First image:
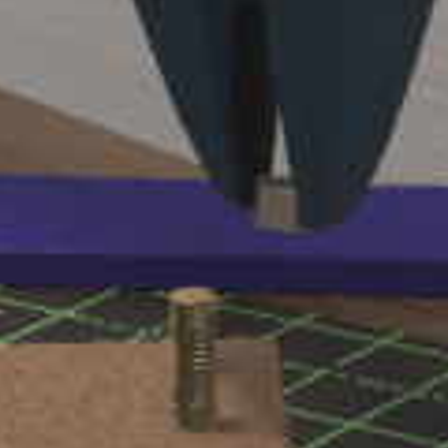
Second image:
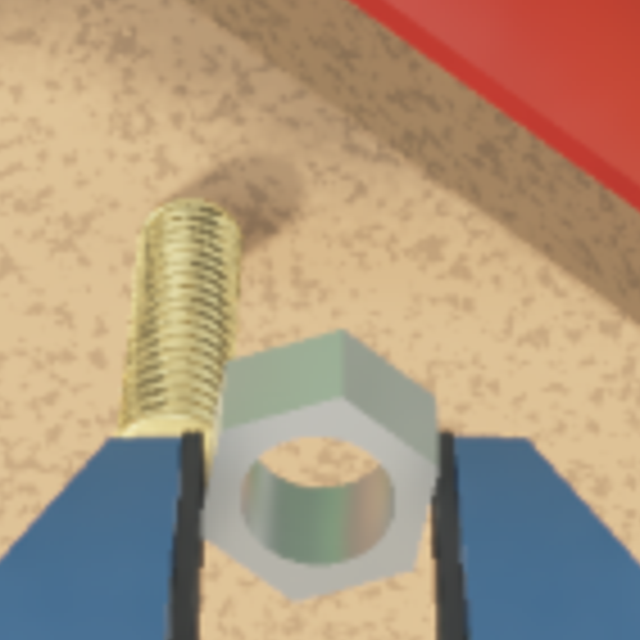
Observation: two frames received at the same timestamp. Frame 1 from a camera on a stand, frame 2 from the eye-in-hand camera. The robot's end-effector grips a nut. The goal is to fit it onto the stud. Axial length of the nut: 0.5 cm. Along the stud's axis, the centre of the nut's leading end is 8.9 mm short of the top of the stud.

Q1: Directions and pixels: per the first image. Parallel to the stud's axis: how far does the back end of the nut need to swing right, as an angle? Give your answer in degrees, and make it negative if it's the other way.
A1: -3
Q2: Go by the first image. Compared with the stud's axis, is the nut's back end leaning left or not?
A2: No
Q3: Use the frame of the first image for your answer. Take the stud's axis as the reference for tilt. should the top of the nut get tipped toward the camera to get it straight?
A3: yes
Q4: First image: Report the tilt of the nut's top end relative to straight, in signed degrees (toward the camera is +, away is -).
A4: -3°
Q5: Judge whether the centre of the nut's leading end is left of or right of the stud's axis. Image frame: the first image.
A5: Right
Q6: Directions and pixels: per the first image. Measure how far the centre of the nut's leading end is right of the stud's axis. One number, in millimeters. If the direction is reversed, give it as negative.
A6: 12.7
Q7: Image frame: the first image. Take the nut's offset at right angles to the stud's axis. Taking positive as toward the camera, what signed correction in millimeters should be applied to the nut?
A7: +1.5 mm
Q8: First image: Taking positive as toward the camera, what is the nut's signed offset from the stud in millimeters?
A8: -1.5 mm
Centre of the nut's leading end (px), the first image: (293, 222)
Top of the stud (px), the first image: (192, 294)
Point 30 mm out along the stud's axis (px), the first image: (190, 66)
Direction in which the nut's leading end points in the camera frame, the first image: [-0.05, 0.98, 0.17]
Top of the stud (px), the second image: (172, 460)
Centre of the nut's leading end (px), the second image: (320, 424)
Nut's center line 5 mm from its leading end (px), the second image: (317, 500)
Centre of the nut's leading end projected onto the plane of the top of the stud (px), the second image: (321, 294)
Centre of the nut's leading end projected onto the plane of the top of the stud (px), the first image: (294, 289)
